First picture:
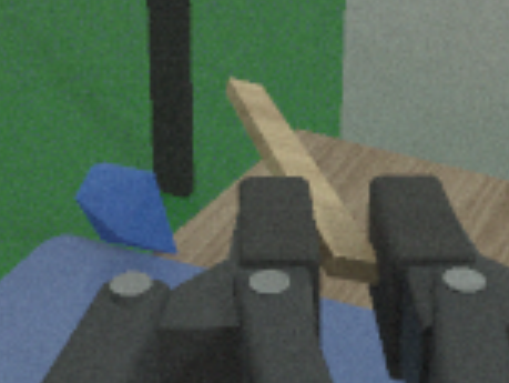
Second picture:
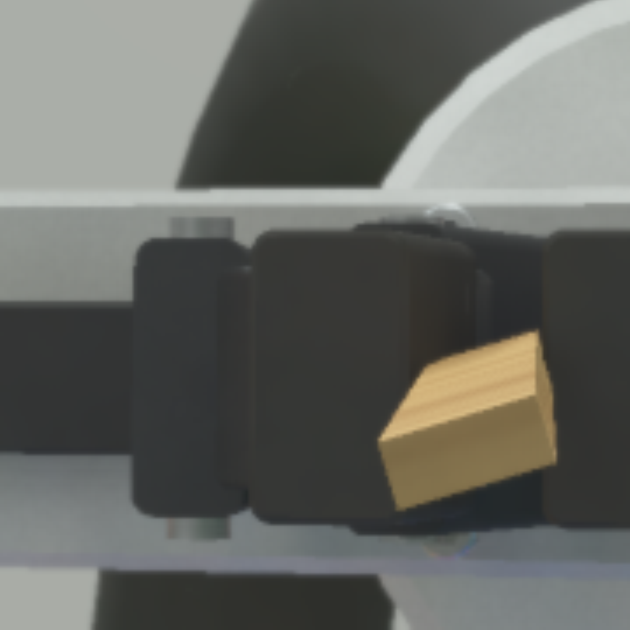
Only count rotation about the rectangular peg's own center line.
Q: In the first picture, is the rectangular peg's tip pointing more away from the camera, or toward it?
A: away

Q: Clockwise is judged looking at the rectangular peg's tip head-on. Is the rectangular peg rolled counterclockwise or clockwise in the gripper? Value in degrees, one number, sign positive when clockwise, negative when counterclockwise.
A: -17

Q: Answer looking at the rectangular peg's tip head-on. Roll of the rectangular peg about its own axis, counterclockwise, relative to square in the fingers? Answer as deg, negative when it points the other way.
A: 17
